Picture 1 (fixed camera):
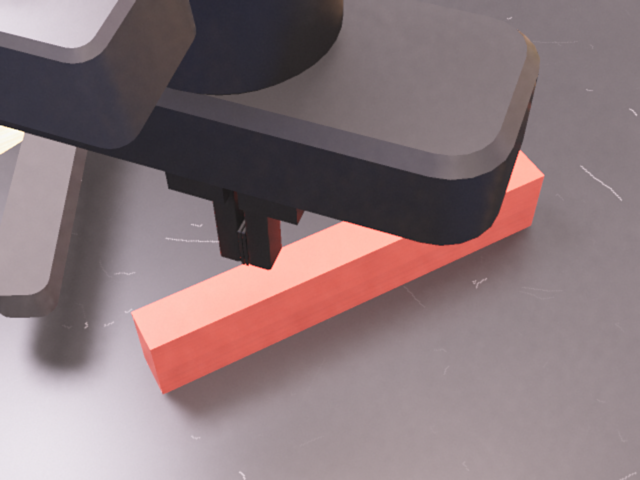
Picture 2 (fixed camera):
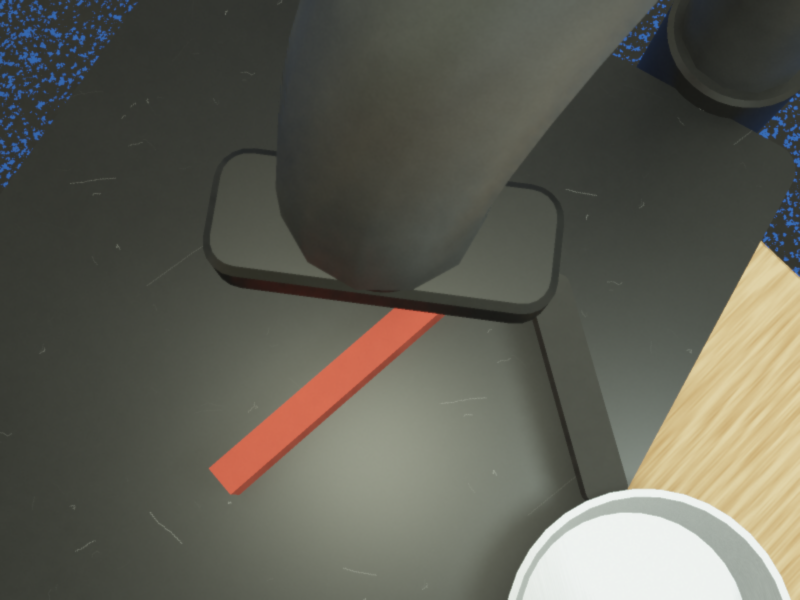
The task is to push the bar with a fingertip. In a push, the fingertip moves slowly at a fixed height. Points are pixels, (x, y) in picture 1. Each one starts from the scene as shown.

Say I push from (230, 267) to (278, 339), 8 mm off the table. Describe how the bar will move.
It slides, and turns counterclockwise by about 20° (seen from above).

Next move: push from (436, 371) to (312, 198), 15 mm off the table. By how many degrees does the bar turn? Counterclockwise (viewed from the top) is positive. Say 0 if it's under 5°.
31

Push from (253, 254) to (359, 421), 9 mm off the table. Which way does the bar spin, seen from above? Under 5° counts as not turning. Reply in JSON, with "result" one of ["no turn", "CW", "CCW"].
{"result": "CCW"}

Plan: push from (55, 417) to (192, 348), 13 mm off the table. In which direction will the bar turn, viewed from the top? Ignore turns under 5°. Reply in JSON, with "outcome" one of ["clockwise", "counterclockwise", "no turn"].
{"outcome": "no turn"}

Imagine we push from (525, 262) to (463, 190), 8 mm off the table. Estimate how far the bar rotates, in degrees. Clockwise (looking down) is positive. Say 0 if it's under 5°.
-20
